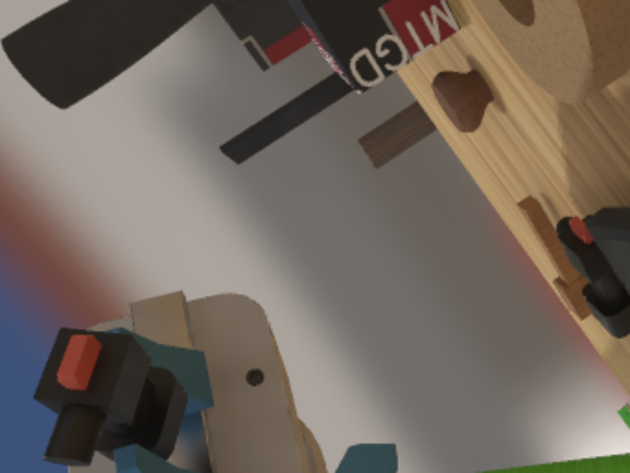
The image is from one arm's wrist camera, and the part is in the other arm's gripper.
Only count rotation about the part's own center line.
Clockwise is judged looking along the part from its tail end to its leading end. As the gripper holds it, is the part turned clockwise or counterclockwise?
Counterclockwise

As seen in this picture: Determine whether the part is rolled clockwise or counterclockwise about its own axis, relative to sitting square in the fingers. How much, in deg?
Clockwise, 23°

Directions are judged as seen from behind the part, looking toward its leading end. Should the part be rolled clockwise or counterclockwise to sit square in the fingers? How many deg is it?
Clockwise, 23°

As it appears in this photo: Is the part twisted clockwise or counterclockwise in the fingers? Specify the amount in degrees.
Clockwise, 23°
